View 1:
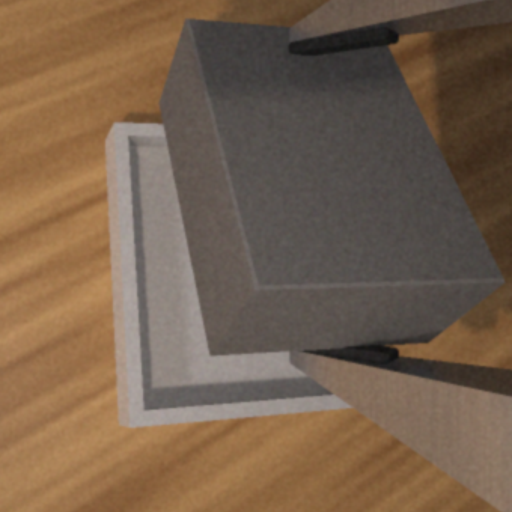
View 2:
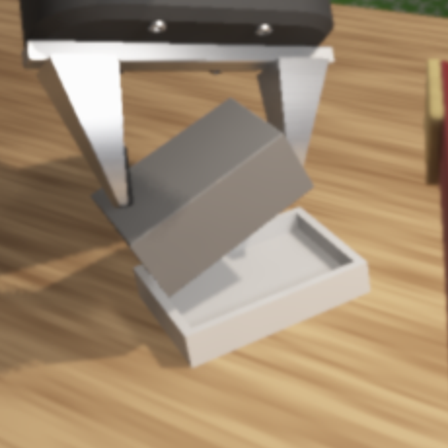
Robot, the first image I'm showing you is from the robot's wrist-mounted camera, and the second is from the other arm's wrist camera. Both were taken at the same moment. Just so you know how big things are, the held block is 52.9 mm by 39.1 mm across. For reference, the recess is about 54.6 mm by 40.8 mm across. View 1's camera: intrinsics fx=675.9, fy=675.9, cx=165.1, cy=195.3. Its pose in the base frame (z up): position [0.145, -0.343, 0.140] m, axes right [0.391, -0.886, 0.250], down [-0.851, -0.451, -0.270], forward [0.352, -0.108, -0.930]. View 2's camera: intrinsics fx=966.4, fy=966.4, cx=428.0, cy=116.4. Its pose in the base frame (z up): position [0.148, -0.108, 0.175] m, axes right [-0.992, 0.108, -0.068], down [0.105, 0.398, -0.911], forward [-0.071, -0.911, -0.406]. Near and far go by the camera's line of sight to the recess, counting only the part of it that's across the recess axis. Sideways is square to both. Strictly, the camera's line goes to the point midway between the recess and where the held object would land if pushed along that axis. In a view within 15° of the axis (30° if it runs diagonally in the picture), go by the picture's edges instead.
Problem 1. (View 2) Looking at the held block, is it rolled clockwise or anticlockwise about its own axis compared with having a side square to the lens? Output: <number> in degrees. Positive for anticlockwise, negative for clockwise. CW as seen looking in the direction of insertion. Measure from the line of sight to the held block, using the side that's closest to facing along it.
6

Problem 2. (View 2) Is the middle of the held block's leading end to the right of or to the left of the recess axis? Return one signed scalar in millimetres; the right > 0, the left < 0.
-6

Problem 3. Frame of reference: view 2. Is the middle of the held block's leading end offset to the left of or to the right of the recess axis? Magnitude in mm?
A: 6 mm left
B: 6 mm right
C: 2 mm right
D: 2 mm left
A

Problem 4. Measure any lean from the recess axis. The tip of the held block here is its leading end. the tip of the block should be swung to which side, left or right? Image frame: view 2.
left

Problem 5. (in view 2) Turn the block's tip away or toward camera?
toward

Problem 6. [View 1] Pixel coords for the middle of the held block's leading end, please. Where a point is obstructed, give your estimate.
(282, 215)

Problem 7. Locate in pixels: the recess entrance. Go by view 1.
(232, 263)

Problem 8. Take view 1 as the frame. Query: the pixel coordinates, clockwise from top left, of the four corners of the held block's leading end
(160, 106), (333, 114), (423, 341), (211, 354)

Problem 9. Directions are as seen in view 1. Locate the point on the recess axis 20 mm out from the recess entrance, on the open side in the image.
(271, 243)

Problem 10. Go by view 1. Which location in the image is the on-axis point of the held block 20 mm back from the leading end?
(327, 144)

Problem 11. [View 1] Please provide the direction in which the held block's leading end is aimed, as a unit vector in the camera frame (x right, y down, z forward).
[-0.23, 0.59, 0.78]

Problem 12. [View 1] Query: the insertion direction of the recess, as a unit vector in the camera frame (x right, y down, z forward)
[-0.25, 0.27, 0.93]

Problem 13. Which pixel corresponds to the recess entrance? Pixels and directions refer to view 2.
(248, 265)

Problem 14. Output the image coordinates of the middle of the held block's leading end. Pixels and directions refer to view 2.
(219, 217)

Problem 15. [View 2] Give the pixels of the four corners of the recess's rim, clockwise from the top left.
(144, 268), (296, 212), (354, 261), (191, 328)

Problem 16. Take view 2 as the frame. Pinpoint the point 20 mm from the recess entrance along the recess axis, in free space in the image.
(239, 210)

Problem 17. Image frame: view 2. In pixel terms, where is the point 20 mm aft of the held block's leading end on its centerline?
(187, 169)

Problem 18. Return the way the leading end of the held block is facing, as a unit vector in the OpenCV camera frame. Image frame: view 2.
[0.36, 0.76, 0.54]

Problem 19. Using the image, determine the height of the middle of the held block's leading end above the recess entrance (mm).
18 mm

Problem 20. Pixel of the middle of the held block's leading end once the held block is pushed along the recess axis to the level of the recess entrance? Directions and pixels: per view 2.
(227, 266)

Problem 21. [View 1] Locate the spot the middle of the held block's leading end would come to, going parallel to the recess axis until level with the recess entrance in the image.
(246, 236)

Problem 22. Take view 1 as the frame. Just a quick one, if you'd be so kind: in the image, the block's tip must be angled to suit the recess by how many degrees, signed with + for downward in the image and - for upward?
-18°
